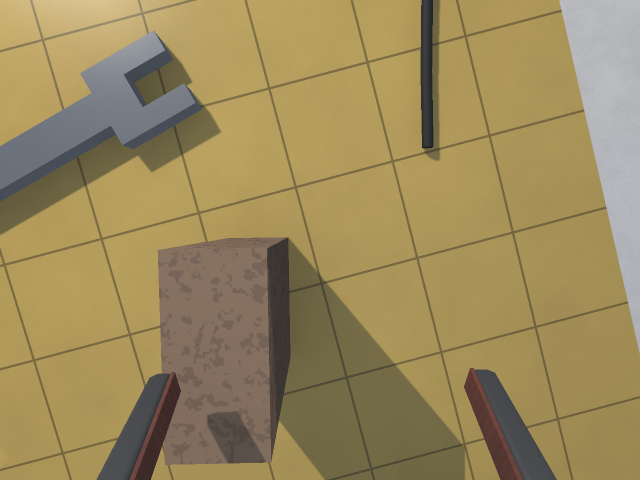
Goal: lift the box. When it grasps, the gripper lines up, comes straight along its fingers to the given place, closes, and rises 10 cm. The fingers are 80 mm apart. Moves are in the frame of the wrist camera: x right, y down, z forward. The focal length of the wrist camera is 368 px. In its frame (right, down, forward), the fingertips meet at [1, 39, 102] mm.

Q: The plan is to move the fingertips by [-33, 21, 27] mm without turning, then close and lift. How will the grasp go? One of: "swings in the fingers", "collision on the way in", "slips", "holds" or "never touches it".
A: holds

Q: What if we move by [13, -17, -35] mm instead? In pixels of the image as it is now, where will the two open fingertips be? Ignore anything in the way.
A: [173, 359] and [610, 354]

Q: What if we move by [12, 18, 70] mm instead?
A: [261, 363] and [432, 361]

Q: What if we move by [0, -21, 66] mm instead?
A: [234, 278] and [409, 276]

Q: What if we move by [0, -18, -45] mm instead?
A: [67, 376] and [578, 369]
